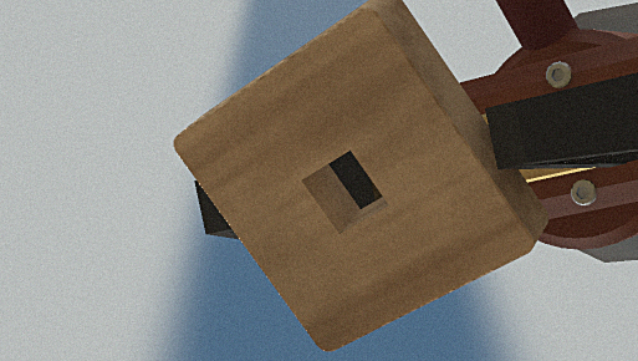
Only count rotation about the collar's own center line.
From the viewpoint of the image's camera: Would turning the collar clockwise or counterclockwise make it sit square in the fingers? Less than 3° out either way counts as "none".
Clockwise
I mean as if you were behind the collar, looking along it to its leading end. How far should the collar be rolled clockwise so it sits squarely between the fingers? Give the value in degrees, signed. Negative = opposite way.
-16
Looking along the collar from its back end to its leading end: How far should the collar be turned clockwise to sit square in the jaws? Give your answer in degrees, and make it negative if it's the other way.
-16
